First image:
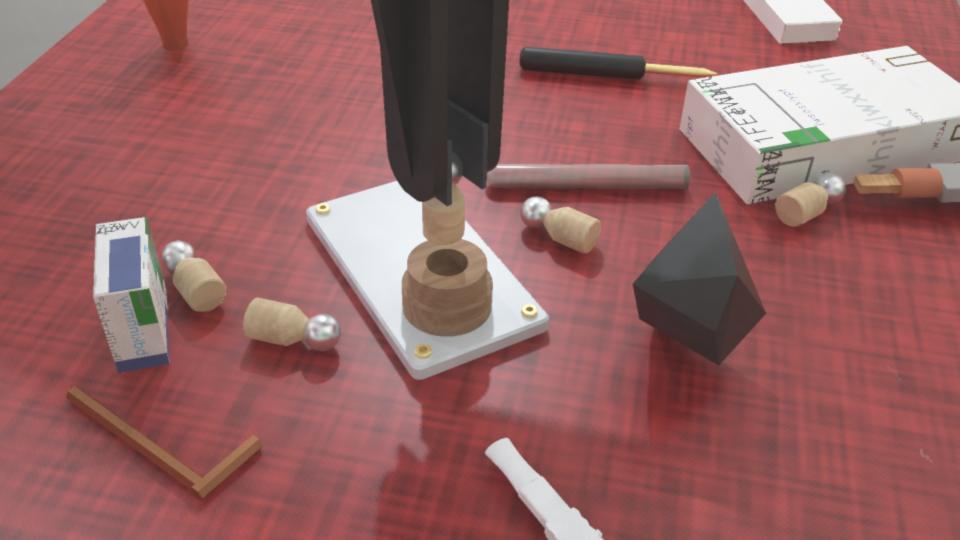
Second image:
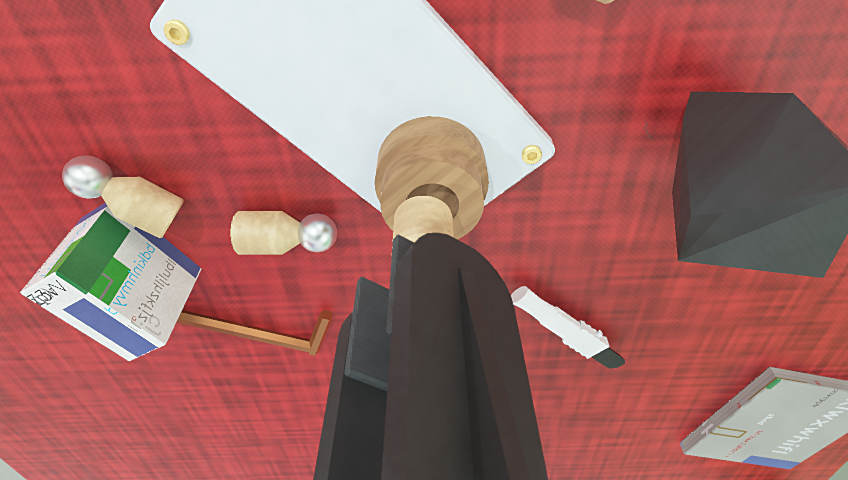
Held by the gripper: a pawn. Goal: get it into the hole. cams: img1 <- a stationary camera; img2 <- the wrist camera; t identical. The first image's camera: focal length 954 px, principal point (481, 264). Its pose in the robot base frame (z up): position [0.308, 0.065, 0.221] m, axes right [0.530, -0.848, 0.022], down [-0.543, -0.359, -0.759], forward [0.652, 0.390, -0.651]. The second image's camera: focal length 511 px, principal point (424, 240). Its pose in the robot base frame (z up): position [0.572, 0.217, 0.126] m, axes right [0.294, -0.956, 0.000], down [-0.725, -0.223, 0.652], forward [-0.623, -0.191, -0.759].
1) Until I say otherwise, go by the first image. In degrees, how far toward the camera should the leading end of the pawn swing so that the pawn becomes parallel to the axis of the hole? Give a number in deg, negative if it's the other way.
0
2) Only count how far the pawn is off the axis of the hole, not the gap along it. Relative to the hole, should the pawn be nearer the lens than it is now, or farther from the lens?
Nearer
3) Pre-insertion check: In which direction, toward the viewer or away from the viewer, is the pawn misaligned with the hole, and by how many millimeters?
Away from the viewer, 4 mm
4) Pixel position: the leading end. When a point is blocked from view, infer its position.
(443, 232)
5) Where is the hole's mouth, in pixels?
(447, 262)
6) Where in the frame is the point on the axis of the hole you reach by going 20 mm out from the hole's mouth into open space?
(447, 212)
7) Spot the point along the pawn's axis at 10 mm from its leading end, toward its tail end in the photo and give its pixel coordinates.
(443, 207)
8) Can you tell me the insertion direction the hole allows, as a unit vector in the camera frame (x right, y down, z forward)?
[-0.02, 0.76, 0.65]
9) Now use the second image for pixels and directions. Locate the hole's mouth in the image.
(432, 206)
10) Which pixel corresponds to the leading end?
(423, 218)
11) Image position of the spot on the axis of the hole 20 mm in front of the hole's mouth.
(433, 261)
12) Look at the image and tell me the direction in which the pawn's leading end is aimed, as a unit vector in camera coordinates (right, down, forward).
[0.00, -0.65, 0.76]
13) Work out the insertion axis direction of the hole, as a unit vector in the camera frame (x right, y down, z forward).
[0.00, -0.65, 0.76]
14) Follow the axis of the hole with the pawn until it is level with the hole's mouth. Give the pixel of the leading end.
(423, 195)
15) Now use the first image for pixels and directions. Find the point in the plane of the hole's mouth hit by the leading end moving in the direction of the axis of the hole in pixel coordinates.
(443, 254)
